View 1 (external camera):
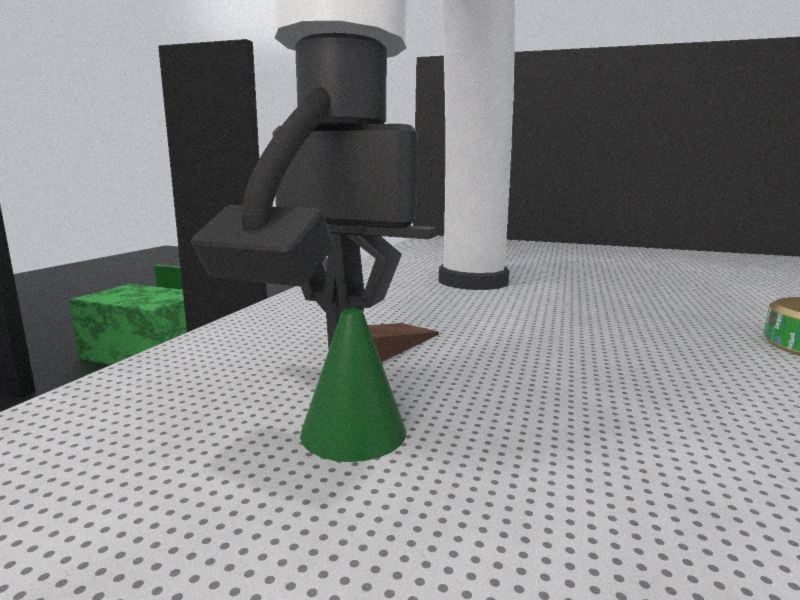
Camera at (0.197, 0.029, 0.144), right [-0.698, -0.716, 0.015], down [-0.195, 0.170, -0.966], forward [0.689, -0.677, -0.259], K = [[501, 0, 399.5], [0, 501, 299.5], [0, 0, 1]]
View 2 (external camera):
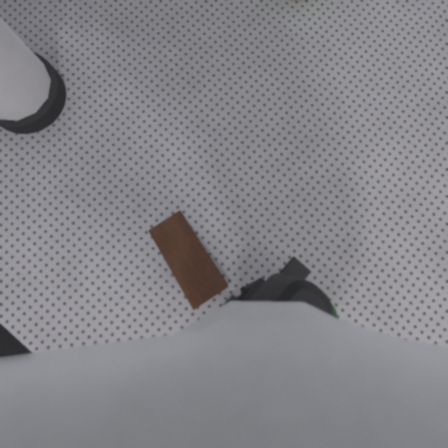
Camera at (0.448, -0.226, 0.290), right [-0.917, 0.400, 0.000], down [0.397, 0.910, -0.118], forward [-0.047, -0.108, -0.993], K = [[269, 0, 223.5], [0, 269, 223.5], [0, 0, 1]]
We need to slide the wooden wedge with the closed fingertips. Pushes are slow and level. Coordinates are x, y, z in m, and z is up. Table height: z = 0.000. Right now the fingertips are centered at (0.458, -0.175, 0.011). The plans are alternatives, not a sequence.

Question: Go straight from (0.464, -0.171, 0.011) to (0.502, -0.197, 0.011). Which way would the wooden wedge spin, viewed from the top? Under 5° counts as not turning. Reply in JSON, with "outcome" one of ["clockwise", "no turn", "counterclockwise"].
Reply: {"outcome": "clockwise"}

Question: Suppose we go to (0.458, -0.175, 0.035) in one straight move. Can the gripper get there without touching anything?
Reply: Yes.
